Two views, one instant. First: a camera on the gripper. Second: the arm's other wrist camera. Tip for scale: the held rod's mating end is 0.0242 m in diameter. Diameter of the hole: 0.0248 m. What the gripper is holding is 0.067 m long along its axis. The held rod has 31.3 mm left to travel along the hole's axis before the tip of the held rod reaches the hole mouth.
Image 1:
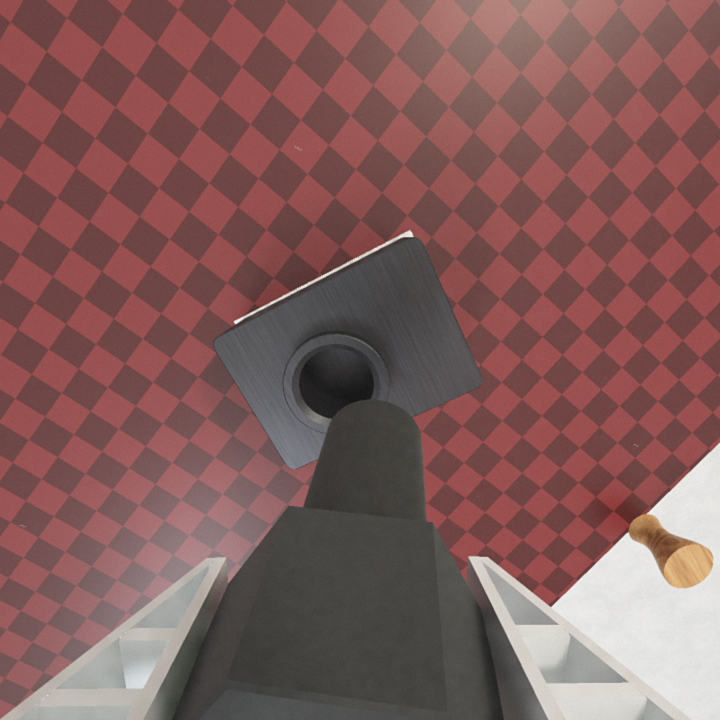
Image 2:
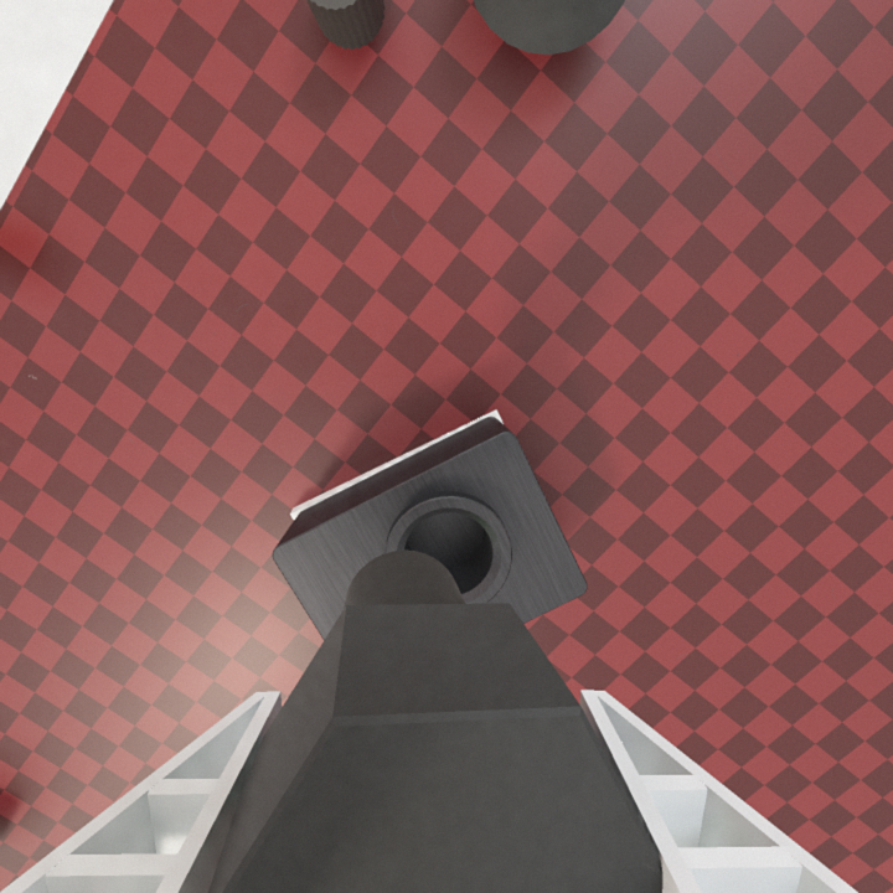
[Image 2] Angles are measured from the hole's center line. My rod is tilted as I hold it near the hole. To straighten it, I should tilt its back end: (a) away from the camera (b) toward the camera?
a
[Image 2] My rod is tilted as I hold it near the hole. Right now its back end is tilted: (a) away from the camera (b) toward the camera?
b
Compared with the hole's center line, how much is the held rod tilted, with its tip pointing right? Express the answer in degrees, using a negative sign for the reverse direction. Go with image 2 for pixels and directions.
-5
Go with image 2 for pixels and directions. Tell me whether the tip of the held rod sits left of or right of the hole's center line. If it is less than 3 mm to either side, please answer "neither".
left
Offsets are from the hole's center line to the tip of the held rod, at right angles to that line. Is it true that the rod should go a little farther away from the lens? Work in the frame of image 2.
Yes
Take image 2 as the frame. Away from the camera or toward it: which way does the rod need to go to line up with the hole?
away
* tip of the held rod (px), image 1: (373, 441)
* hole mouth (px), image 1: (336, 386)
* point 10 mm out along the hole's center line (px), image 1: (333, 398)
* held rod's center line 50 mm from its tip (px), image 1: (348, 640)
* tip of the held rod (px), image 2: (403, 606)
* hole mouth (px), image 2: (449, 558)
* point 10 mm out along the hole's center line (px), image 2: (451, 574)
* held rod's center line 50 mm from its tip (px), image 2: (429, 775)
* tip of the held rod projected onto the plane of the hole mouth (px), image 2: (405, 548)
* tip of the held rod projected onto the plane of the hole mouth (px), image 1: (371, 396)
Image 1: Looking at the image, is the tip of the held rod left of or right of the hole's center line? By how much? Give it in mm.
right, 11.8 mm
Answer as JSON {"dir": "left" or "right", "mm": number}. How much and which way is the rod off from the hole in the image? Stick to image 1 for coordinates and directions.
{"dir": "right", "mm": 11.8}
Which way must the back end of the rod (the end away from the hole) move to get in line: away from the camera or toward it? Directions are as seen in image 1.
Toward it
